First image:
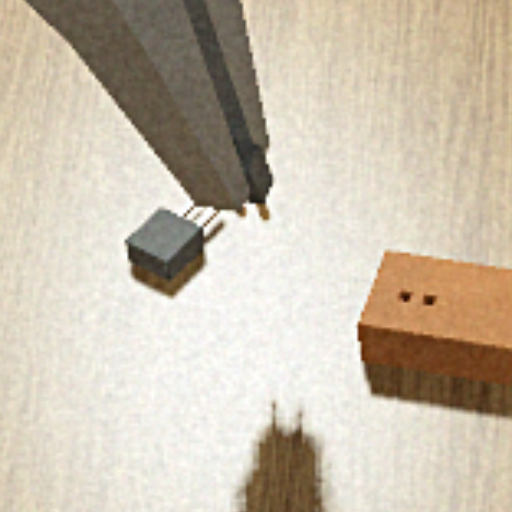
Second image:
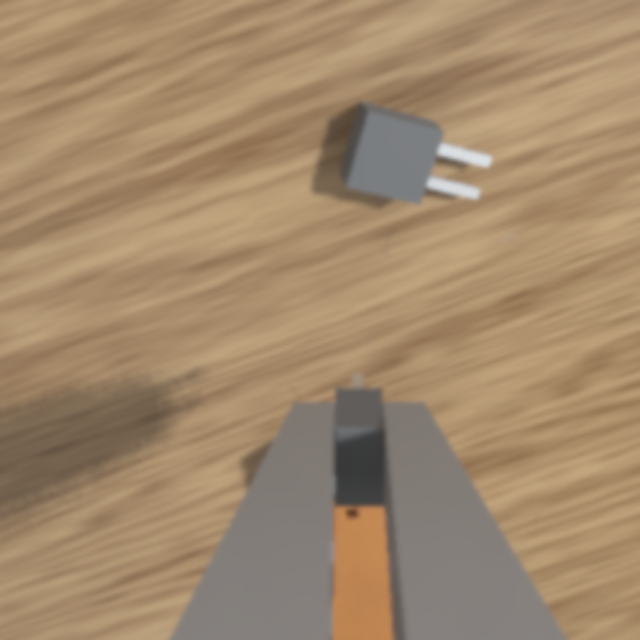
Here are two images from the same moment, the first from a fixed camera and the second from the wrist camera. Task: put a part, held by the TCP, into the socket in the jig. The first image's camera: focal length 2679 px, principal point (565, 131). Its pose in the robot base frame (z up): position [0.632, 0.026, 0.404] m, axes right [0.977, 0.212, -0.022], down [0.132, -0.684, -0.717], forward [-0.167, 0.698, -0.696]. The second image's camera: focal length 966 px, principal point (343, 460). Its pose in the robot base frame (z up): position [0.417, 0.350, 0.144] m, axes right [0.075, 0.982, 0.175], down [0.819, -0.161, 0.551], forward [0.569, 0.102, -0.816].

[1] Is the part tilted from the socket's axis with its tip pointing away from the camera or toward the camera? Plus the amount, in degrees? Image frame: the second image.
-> Away, 8 deg
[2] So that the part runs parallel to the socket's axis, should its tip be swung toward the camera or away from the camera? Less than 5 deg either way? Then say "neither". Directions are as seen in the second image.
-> Toward
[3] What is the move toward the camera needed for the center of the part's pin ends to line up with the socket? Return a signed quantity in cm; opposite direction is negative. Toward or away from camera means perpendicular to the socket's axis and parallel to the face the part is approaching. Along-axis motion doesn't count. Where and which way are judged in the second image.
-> -3.1
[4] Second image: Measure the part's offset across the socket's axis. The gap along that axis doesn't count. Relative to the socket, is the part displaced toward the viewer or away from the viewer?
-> Toward the viewer
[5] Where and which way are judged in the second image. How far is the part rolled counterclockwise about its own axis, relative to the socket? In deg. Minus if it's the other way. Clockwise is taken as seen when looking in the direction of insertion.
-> -4
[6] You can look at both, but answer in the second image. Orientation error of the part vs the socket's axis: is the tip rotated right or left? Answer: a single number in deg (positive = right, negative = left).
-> +8
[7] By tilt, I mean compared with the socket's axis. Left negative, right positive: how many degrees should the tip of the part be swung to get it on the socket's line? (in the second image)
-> -8°
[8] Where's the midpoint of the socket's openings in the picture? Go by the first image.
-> (417, 298)
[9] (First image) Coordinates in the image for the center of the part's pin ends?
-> (254, 216)
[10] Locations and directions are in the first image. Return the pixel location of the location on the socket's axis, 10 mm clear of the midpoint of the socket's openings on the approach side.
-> (414, 263)
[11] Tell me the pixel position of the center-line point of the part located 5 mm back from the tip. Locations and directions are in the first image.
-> (248, 201)
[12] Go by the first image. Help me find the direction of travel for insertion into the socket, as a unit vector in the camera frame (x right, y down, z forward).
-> [0.02, 0.72, 0.70]
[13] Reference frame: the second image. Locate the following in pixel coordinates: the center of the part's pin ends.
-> (357, 395)
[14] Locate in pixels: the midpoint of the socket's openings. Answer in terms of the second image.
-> (351, 503)
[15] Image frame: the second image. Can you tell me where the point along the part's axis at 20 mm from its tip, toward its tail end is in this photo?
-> (359, 464)
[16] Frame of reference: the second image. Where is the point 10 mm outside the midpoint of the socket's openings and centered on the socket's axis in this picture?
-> (362, 538)
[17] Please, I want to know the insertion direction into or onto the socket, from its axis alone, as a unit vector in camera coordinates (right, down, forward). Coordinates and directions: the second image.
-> [-0.17, -0.55, 0.82]
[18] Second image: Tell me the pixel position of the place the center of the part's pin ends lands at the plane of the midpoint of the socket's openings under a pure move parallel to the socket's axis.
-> (336, 341)
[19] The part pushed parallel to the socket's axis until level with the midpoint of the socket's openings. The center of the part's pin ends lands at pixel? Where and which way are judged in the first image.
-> (263, 275)
